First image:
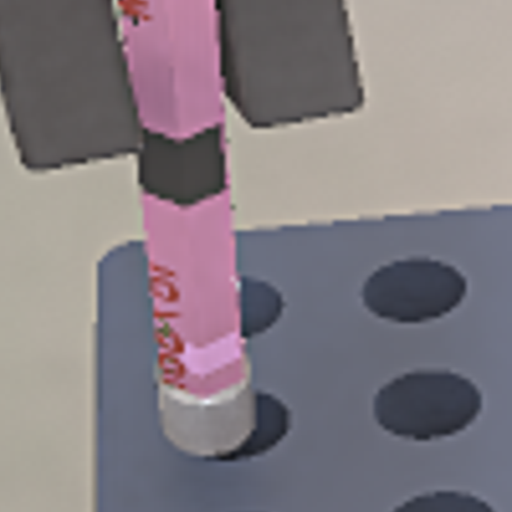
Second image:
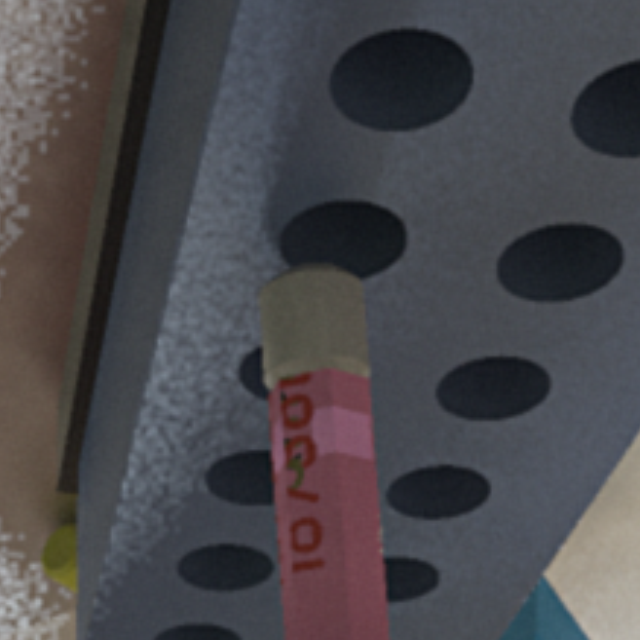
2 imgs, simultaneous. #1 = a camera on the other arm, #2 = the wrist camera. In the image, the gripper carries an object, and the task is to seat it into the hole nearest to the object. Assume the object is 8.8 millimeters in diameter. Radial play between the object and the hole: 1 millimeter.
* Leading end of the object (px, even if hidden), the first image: (208, 426)
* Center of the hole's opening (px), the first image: (235, 424)
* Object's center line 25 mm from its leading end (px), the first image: (191, 250)
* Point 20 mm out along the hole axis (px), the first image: (203, 259)
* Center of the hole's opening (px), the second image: (343, 242)
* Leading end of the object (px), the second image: (310, 281)
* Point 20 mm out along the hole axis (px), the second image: (351, 449)
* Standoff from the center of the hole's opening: 2.3 mm
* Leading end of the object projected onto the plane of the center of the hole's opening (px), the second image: (309, 259)
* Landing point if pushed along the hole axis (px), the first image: (212, 444)

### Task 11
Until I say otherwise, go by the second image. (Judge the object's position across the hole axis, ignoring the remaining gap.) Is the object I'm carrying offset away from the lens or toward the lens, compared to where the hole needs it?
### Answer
It's offset away from the lens.

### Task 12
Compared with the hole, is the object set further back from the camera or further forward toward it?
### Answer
Further back

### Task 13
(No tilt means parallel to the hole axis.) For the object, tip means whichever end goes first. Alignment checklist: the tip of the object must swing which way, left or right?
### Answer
right

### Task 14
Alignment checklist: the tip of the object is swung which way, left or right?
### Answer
left

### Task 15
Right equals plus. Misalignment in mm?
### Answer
-2.9 mm

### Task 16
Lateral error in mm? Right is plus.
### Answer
-2.9 mm

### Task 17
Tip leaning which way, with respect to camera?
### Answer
Toward the camera.

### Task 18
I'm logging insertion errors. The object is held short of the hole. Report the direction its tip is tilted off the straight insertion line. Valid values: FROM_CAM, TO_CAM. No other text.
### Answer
TO_CAM

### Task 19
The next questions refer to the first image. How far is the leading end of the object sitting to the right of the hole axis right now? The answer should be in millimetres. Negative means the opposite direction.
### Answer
-2.6

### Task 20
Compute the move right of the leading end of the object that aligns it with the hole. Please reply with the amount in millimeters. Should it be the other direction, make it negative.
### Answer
2.6
